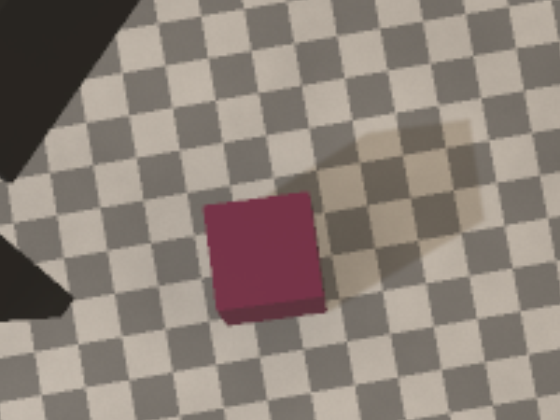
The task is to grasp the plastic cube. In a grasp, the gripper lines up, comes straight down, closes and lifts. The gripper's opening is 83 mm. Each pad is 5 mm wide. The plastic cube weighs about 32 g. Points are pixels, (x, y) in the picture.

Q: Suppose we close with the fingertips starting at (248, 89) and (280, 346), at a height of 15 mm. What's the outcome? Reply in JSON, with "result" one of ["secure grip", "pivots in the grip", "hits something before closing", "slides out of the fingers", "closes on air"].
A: {"result": "secure grip"}
